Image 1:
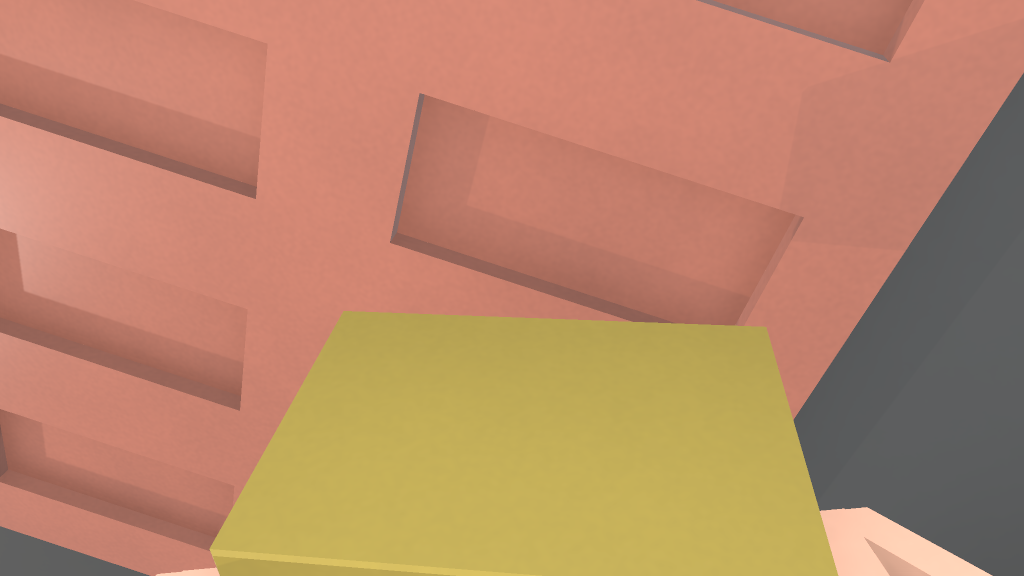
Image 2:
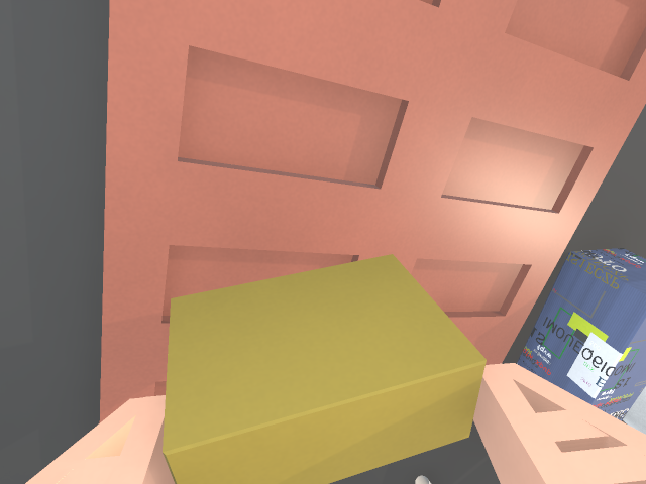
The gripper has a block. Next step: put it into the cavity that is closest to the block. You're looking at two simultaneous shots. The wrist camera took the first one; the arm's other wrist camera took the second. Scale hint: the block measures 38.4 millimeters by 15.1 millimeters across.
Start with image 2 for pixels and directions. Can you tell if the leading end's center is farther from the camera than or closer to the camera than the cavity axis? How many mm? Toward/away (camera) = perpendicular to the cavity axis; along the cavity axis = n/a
closer, 6.7 mm
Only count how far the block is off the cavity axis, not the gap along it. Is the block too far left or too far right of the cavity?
right
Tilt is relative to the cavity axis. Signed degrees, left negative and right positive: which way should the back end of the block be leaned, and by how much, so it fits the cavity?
+2.8°
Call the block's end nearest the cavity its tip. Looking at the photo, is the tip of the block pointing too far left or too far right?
It's pointing too far right.
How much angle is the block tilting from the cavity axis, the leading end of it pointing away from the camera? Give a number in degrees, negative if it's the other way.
1.3
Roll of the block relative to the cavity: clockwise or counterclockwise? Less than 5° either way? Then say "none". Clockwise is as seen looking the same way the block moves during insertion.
counterclockwise
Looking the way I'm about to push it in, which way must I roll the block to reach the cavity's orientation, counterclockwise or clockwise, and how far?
Clockwise, 17.2°.
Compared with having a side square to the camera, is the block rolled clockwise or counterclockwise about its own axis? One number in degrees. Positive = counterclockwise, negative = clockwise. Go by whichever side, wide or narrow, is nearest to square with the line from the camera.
-11.2
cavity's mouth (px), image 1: [583, 230]
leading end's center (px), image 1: [548, 381]
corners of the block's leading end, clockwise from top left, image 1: [344, 309], [765, 324], [743, 450], [367, 428]
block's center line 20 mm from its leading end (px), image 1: [526, 555]
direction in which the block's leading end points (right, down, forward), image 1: [0.12, -0.53, 0.84]
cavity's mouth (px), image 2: [265, 287]
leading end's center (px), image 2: [292, 308]
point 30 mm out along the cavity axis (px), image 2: [306, 389]
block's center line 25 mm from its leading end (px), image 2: [335, 427]
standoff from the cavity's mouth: 17.9 mm
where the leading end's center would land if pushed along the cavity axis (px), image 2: [269, 259]
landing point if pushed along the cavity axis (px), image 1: [569, 285]
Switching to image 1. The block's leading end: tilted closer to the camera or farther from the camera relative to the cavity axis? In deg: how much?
closer, 0.1°
